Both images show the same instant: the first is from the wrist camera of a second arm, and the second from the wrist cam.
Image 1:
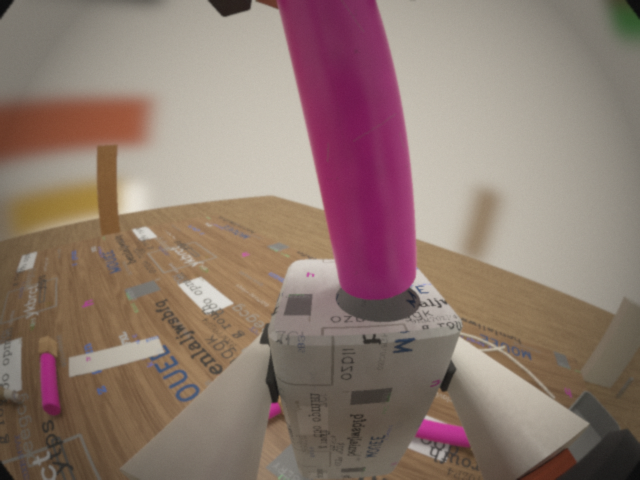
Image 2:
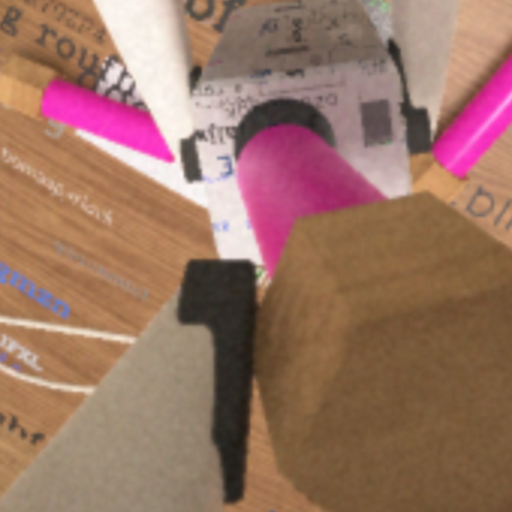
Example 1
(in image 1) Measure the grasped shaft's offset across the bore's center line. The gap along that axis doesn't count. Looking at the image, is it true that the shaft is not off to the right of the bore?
Yes
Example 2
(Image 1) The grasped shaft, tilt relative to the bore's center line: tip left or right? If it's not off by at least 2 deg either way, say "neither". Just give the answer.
Right
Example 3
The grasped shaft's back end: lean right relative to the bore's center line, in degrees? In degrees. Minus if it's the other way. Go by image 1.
-8
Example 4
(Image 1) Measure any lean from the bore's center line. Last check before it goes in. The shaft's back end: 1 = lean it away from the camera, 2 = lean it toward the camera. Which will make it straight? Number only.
1
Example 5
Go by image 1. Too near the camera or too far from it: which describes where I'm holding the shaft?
Too far from it.
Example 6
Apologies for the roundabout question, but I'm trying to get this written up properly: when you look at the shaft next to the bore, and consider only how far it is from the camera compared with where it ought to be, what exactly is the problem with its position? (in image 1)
It's too far from the camera
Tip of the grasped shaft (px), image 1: [377, 277]
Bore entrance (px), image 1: [378, 297]
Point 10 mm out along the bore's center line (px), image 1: [381, 263]
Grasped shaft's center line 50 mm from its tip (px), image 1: [348, 88]
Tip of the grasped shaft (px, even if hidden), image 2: [285, 172]
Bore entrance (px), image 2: [284, 147]
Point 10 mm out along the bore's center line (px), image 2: [283, 163]
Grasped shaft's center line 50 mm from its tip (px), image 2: [329, 240]
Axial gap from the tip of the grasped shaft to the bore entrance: 4 mm
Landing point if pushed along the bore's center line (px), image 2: [285, 165]
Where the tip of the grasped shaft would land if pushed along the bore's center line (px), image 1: [376, 289]
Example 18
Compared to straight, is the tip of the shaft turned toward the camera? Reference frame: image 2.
No
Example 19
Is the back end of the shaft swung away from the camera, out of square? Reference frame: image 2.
No
